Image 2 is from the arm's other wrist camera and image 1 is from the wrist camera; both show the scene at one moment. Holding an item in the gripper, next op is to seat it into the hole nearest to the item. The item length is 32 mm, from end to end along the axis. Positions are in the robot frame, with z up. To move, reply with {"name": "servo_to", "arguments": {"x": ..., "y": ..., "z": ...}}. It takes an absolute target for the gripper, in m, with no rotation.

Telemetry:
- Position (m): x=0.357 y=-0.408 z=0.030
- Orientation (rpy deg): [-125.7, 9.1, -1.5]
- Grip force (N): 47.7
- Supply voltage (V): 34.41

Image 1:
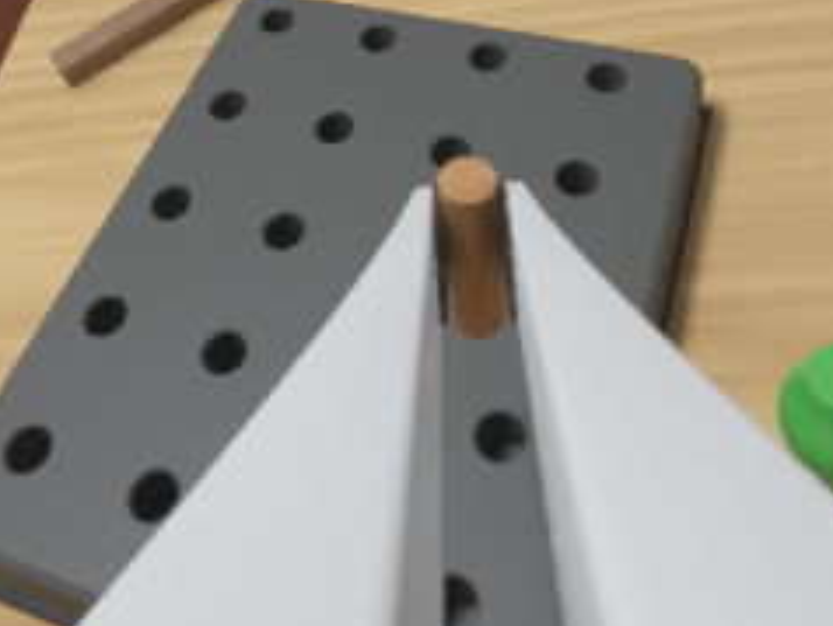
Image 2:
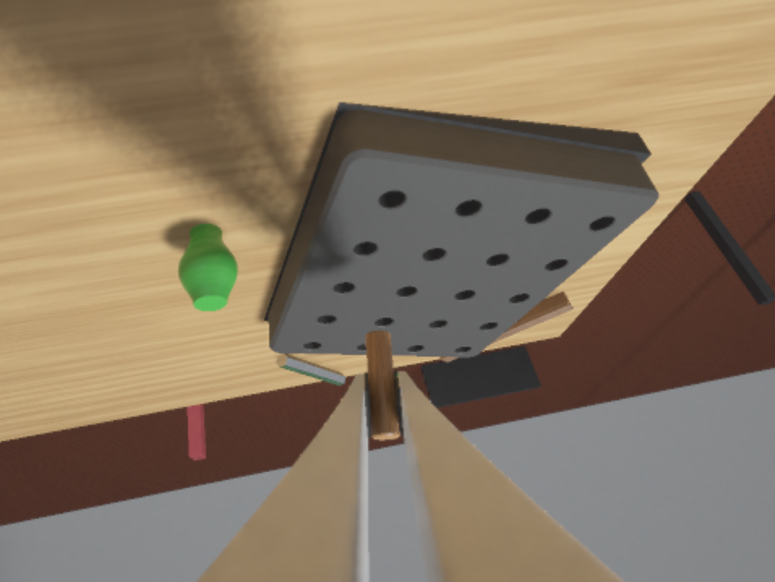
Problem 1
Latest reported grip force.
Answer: 47.7 N
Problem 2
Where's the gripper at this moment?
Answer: x=0.357 y=-0.408 z=0.030
